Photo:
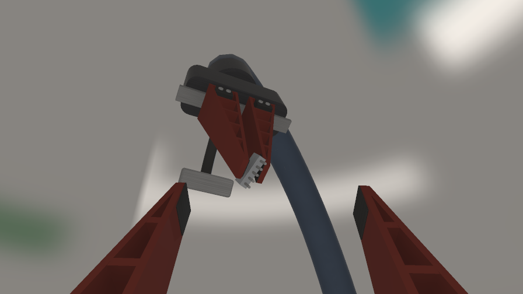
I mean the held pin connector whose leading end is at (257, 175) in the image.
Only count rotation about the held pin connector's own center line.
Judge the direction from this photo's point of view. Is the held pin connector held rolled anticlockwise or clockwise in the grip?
Clockwise

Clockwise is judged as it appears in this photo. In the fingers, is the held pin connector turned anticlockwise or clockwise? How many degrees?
Clockwise, 20°

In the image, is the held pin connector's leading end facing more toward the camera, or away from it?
Toward

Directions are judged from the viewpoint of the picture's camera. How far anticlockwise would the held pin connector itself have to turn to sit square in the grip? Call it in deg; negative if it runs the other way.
20

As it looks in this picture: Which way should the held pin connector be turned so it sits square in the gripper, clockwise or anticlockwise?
Anticlockwise
